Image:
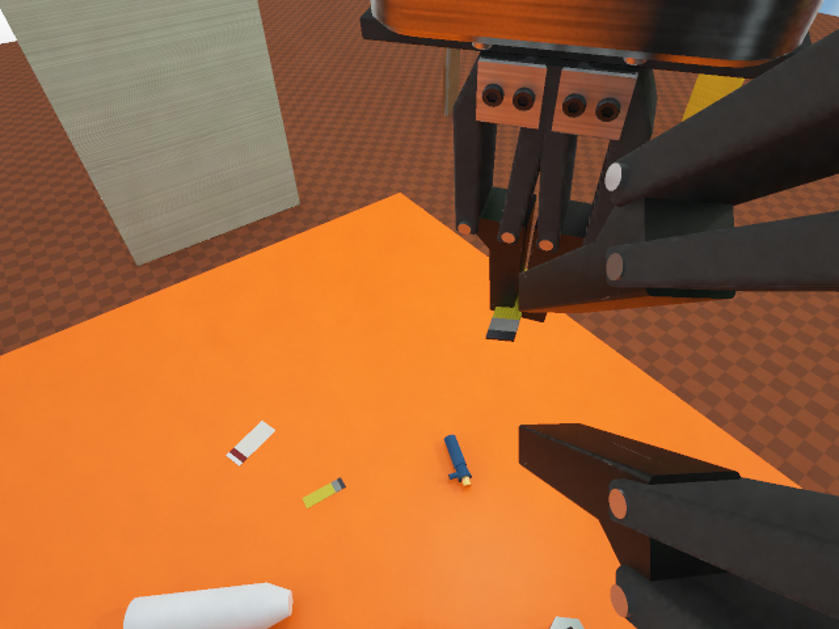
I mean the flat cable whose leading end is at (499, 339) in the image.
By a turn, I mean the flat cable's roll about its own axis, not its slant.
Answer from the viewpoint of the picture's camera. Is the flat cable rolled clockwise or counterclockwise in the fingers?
counterclockwise
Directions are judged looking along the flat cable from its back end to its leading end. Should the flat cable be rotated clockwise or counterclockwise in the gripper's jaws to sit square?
counterclockwise
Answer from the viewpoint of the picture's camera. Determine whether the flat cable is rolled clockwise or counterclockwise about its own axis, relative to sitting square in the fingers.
counterclockwise
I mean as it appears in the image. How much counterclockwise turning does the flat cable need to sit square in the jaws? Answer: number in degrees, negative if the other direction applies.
-14
